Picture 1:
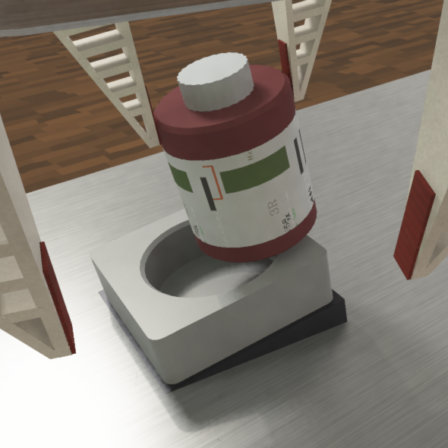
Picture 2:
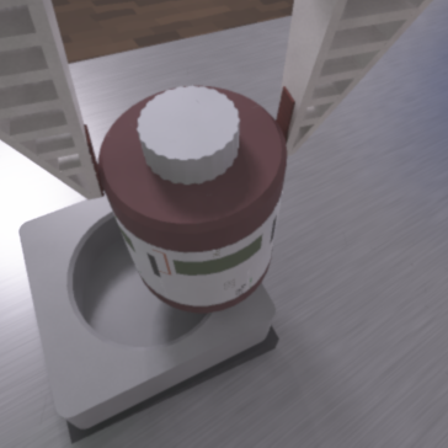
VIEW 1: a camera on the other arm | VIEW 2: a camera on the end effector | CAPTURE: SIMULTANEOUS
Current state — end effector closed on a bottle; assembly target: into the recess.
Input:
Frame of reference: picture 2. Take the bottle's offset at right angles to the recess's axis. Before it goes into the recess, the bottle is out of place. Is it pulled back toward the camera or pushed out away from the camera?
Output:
Pushed out

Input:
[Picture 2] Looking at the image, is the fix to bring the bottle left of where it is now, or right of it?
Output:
The fix is to bring it left.

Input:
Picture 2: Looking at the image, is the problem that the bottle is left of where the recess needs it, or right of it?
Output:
It's right of it.

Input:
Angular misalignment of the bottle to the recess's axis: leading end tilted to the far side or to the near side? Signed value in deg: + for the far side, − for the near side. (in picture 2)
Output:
1

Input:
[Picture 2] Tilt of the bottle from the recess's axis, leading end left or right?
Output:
right

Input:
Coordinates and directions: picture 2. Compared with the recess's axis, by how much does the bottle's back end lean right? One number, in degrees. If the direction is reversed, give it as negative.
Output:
-4
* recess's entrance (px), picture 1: (209, 251)
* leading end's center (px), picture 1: (256, 225)
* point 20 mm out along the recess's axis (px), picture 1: (200, 218)
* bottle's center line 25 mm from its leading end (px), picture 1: (244, 184)
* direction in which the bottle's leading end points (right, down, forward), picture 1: [0.24, 0.74, 0.62]
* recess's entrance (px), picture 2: (146, 267)
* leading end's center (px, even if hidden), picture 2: (202, 246)
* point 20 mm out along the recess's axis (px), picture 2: (142, 246)
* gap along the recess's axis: 4 mm
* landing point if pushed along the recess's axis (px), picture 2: (202, 250)
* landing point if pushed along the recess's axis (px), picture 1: (257, 232)

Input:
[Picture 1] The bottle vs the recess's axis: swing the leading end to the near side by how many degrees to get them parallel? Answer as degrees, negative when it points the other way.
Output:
1

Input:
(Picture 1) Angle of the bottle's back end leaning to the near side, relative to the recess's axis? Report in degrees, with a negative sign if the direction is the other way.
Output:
1

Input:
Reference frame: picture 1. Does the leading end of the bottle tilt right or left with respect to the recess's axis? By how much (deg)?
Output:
right, 4°

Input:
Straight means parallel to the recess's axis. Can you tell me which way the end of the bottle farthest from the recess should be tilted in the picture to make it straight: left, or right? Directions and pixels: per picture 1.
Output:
Right
